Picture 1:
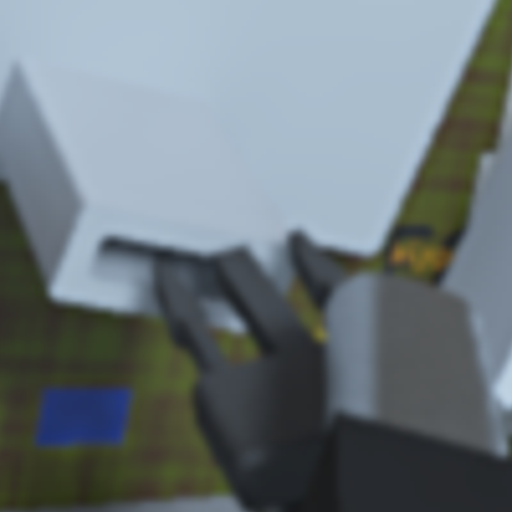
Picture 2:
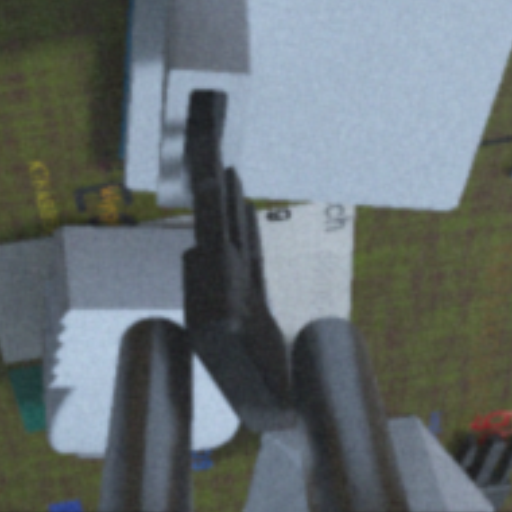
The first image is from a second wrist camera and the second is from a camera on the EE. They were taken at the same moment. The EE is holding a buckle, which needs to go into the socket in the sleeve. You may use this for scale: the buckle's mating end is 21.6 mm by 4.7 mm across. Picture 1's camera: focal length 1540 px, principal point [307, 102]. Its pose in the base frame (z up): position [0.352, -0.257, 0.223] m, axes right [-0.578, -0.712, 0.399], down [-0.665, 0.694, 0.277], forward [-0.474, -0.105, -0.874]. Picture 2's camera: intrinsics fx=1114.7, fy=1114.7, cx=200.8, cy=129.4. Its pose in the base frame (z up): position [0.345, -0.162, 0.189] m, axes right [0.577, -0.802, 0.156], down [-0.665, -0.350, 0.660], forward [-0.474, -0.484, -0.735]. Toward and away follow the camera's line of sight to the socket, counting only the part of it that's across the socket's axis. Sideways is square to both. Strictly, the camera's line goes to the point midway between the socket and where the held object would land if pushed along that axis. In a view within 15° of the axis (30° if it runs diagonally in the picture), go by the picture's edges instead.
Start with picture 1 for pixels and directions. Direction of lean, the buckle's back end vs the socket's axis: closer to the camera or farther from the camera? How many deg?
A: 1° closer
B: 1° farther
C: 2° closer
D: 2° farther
C
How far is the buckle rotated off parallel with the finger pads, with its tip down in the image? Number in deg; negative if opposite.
+3
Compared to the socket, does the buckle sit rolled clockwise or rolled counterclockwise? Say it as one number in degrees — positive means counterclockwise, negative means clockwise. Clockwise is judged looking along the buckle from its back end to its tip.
+27
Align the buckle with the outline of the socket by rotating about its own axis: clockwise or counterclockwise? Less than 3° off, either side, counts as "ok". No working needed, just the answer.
clockwise
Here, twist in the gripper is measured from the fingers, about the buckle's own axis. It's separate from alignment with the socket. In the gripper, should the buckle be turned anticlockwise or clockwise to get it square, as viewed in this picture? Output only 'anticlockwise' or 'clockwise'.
clockwise
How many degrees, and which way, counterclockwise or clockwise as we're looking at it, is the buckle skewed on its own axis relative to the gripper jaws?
22 degrees counterclockwise
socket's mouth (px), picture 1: [180, 272]
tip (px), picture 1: [230, 262]
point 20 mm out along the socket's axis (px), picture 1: [229, 364]
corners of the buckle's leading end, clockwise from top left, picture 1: [151, 265], [303, 227], [305, 260], [155, 299]
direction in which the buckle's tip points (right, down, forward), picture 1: [-0.36, -0.38, 0.85]
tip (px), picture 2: [224, 176]
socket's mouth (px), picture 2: [202, 144]
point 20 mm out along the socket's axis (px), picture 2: [203, 232]
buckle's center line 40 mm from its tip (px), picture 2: [241, 378]
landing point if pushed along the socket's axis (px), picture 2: [223, 164]
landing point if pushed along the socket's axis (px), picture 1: [223, 251]
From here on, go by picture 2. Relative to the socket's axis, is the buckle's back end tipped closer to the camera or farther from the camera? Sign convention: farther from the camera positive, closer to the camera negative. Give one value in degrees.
0
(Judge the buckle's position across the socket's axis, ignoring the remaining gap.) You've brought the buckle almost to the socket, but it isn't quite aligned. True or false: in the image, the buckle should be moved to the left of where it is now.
True
